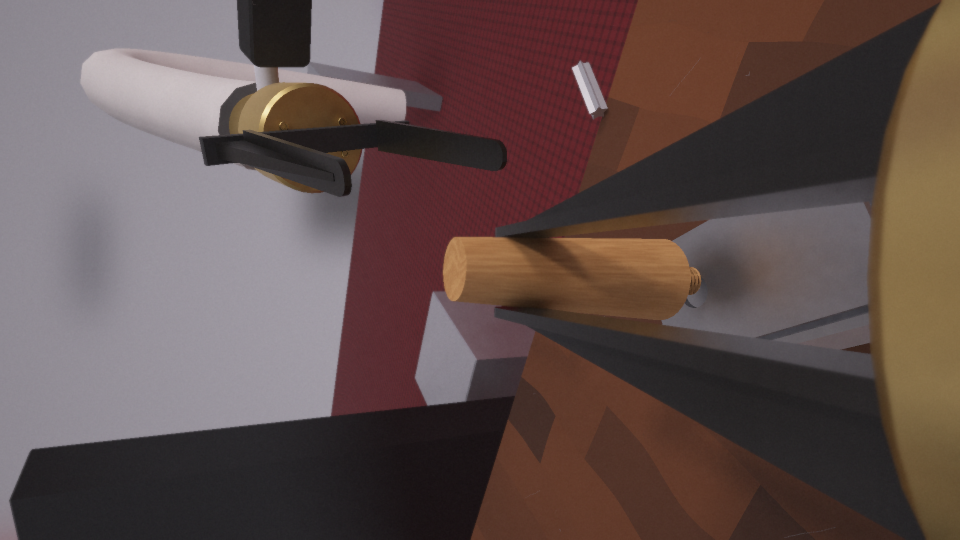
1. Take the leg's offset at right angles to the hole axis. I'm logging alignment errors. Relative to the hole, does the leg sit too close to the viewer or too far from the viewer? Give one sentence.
It sits too far from the viewer.
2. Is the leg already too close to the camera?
No
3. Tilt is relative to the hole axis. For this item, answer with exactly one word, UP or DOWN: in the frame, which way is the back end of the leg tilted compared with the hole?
UP
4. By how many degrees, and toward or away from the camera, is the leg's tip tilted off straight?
3 degrees, toward the camera.
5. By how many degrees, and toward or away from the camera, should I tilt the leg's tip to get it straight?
3 degrees, away from the camera.
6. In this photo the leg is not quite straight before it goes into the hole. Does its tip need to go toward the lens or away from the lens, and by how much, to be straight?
Away from the lens, 3°
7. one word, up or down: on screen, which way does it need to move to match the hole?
down
